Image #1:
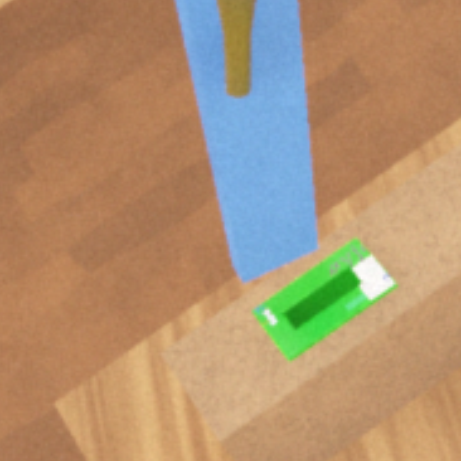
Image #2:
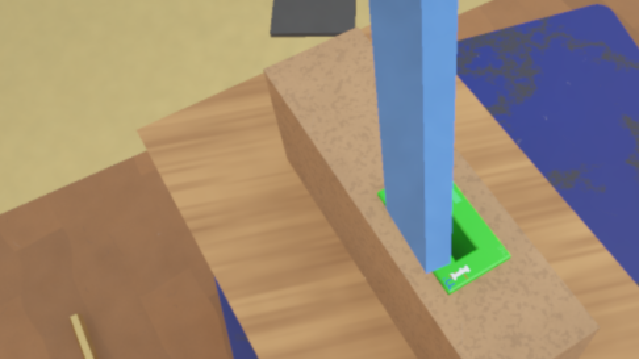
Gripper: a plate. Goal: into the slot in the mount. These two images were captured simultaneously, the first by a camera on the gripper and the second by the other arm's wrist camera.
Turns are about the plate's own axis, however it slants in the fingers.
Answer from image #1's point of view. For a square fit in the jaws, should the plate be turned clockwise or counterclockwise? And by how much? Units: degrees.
26° clockwise
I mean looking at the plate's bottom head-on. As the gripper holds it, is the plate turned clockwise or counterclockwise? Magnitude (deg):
26° clockwise
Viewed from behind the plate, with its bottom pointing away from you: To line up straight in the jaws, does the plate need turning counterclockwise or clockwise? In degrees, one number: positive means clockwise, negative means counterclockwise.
26
